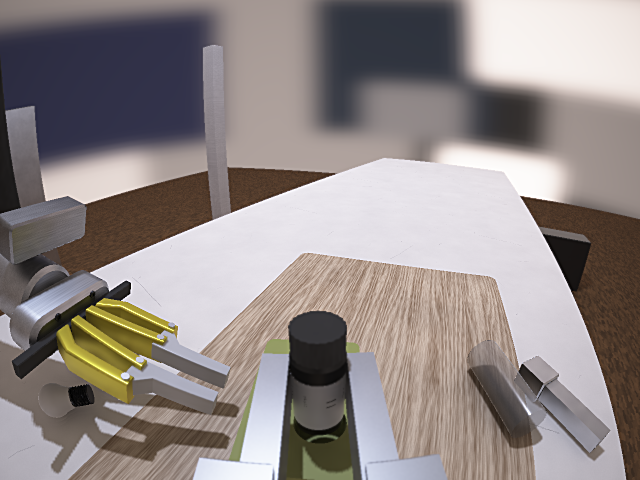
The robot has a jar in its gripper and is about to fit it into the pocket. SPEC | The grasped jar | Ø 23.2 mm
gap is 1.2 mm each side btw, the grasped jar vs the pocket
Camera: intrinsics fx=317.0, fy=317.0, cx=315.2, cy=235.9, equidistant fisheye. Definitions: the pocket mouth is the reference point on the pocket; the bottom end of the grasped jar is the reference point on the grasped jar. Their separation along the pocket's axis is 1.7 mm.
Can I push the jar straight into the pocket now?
Yes. It's lined up and straight, so push it straight in.

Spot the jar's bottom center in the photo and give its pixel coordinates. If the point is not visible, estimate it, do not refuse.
[318, 419]

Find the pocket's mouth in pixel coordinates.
[320, 422]

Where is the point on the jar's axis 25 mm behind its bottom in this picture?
[318, 383]

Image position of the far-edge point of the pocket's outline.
[319, 402]

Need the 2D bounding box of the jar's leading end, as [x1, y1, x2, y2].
[298, 404, 338, 434]

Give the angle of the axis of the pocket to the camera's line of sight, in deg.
36

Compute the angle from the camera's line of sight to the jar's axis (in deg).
38

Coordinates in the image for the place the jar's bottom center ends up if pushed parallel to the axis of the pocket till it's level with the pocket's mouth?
[318, 421]
